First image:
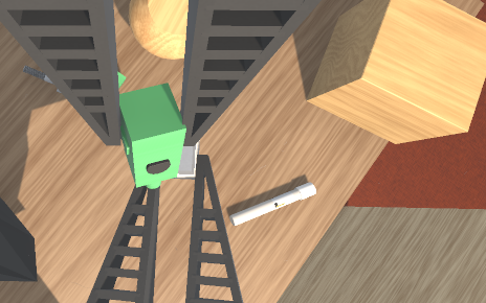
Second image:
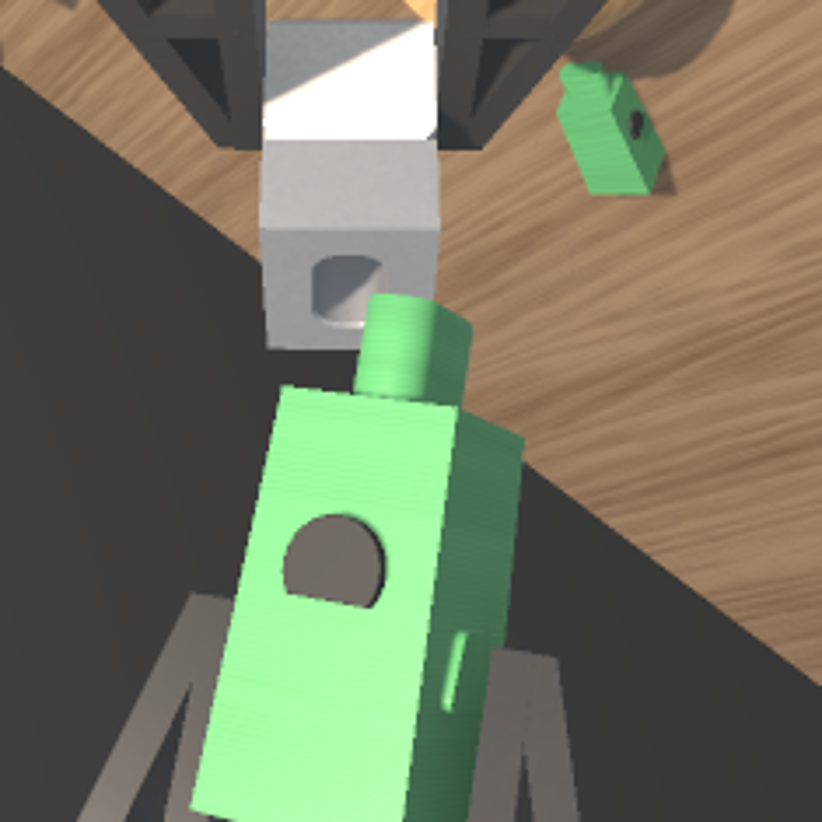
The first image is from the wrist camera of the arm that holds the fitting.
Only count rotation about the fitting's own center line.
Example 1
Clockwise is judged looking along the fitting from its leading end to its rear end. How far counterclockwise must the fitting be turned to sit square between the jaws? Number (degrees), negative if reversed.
16.9

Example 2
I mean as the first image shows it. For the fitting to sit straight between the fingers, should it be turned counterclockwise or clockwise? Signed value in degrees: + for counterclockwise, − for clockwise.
-16.9

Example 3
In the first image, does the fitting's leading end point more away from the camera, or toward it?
away
